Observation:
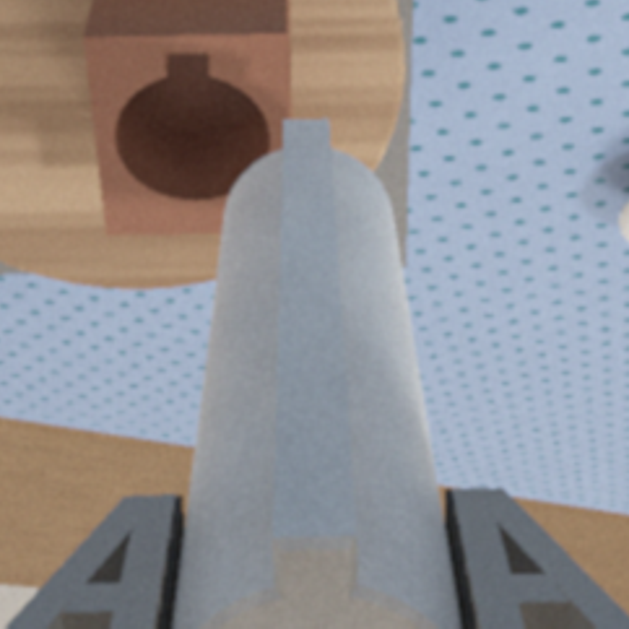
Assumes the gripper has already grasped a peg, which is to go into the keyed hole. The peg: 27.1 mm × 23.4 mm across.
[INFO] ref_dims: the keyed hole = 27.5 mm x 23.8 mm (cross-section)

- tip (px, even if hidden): (308, 223)
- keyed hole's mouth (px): (192, 139)
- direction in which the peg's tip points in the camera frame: [-0.01, -0.26, 0.96]
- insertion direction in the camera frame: [-0.01, -0.51, 0.86]
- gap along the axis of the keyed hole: 23 mm
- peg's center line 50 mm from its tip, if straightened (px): (312, 524)
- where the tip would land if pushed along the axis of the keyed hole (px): (307, 127)
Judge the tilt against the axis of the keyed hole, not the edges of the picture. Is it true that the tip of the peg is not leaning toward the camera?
Yes
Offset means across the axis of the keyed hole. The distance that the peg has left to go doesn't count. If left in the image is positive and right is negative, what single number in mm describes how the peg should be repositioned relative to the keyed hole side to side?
+17 mm
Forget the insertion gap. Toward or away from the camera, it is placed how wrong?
Too much toward the camera
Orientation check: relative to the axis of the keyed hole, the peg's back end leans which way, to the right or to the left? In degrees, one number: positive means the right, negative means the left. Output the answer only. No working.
-0.9
